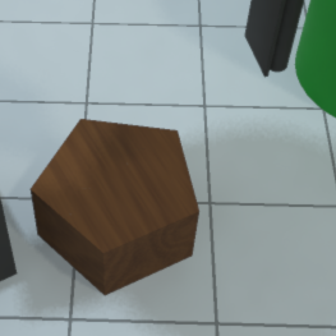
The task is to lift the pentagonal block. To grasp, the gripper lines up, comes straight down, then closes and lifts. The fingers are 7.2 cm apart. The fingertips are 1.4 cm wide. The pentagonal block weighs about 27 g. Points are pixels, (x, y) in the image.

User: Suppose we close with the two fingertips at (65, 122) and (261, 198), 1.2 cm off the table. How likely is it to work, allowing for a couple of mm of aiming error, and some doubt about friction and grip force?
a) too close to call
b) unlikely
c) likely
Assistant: a
